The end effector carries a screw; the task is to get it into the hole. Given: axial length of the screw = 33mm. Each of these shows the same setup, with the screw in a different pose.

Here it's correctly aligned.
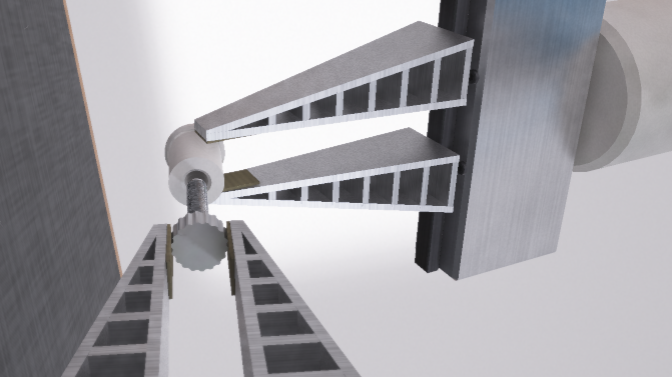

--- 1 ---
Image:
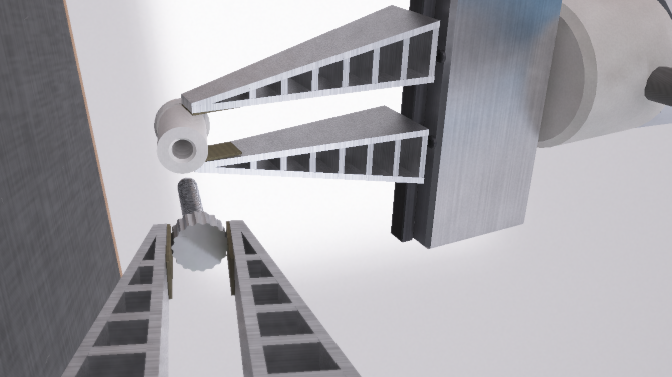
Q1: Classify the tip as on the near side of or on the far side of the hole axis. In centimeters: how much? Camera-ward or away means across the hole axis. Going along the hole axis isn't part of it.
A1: 0.05 cm to the far side
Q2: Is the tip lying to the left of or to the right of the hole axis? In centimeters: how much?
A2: 0.13 cm right
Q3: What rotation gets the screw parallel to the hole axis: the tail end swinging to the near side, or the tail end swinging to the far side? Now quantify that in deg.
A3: 1° to the near side

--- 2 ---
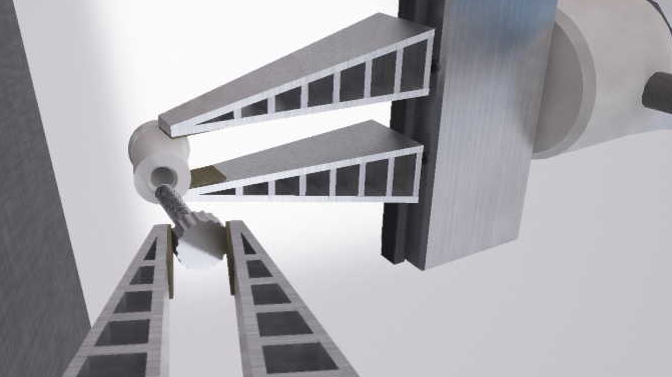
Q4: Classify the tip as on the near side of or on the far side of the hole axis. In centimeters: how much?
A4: 0.39 cm to the far side
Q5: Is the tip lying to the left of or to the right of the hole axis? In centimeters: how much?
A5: 0.01 cm right
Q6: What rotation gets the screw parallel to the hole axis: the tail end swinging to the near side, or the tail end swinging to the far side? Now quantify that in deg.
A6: 0°

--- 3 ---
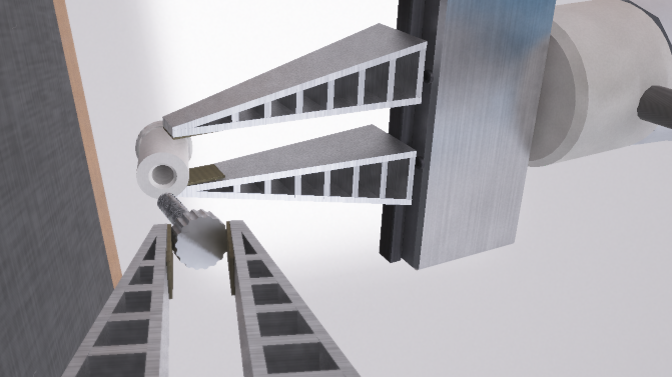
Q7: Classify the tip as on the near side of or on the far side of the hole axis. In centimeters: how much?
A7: 0.05 cm to the near side
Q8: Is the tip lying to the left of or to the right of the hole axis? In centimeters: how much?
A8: 0.15 cm right
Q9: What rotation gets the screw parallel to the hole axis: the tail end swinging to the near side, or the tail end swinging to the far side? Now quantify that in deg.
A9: 10° to the far side
